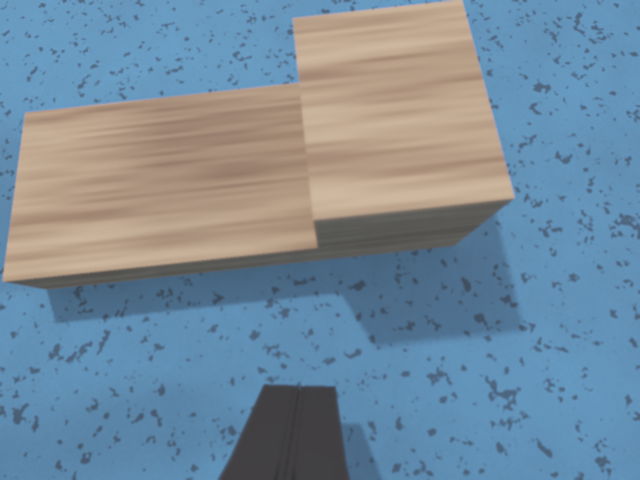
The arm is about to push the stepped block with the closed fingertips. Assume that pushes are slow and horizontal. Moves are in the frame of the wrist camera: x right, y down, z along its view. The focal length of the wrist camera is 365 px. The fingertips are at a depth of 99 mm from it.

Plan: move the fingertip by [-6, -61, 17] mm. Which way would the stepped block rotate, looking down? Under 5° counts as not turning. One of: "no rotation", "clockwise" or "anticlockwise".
no rotation

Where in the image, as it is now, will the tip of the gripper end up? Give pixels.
[284, 195]

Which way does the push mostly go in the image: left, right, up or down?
up

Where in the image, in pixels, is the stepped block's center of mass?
[282, 164]
